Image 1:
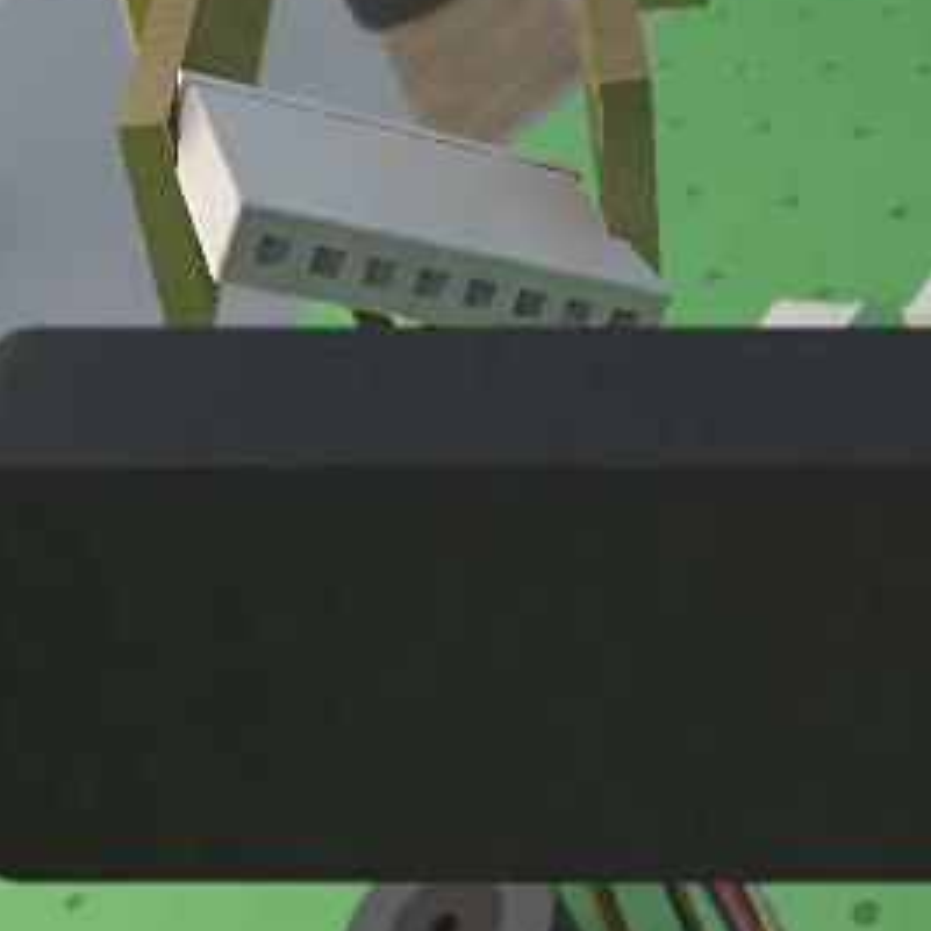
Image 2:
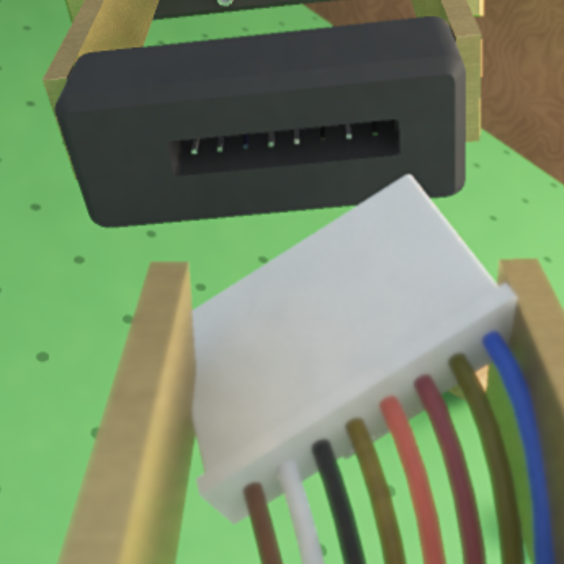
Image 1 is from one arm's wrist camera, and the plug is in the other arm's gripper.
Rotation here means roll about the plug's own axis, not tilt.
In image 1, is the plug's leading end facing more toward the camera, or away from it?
toward
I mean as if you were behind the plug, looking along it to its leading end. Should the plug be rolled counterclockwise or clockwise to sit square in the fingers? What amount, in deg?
27° clockwise
